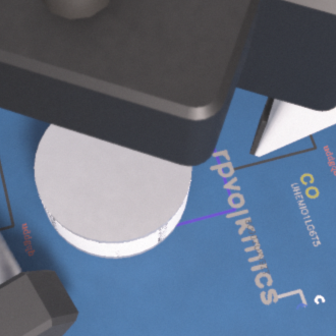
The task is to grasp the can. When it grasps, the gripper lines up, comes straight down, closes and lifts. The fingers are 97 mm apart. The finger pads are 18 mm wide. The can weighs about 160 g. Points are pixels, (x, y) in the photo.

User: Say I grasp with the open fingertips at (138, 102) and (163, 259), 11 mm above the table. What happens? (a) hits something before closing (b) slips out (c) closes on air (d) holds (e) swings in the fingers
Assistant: d
